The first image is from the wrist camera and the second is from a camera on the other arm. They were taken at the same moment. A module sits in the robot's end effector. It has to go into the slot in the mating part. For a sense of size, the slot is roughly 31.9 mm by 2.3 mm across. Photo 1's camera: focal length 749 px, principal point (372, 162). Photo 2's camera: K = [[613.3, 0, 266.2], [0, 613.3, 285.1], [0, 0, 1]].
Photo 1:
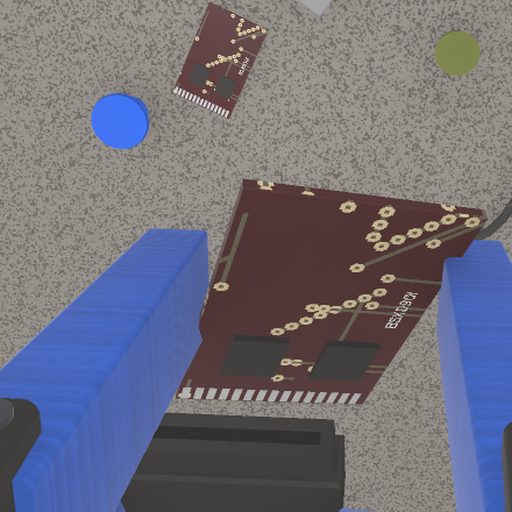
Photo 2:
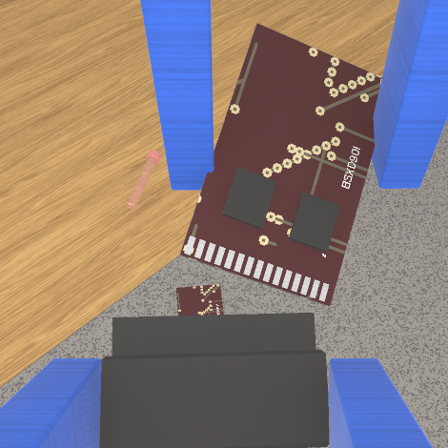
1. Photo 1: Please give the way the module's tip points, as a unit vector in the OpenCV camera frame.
[-0.32, 0.68, 0.66]

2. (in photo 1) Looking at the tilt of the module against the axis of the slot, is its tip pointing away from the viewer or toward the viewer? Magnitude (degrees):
8.5° away

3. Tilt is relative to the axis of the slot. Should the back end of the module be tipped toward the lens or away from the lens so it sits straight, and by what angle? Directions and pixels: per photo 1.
Away from the lens, 8.5°

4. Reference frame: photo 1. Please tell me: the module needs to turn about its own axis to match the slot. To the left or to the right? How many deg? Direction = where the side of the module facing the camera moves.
10.8° left

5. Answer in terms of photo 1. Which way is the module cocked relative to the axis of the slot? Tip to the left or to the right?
Left

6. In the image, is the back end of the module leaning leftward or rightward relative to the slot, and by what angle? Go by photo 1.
Rightward, 16.7°

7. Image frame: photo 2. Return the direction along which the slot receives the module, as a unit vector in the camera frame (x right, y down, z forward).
[0.04, 0.98, -0.21]

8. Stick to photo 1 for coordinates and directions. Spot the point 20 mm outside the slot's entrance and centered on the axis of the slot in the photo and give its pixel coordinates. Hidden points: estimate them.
(210, 364)

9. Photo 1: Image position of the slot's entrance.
(225, 433)

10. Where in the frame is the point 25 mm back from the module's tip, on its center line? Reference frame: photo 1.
(313, 315)

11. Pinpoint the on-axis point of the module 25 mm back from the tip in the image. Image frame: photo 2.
(291, 165)

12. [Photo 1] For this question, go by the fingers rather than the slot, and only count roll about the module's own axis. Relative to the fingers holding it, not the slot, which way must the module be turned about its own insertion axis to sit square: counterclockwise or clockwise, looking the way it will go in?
Clockwise

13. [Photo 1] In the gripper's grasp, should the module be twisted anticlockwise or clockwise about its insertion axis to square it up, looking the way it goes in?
Clockwise

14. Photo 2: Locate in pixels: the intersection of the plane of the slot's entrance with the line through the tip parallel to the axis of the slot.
(257, 319)

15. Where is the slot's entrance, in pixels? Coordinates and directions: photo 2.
(214, 317)

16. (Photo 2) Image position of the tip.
(256, 281)

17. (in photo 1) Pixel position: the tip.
(272, 397)

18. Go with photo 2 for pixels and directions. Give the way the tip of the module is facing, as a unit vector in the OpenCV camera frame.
[-0.28, 0.94, -0.19]

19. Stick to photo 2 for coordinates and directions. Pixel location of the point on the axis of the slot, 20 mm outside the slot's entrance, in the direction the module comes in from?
(212, 216)

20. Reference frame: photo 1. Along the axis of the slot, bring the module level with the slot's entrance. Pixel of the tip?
(275, 421)

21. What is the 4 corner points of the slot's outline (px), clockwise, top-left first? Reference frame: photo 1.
(133, 423), (320, 431), (318, 443), (130, 435)

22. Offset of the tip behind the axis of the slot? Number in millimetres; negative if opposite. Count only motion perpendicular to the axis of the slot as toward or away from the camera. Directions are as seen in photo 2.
+2.8

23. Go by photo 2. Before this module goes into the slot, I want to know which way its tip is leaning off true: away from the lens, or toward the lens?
Away from the lens

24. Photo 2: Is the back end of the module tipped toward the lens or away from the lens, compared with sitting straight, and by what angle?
Toward the lens, 2.1°
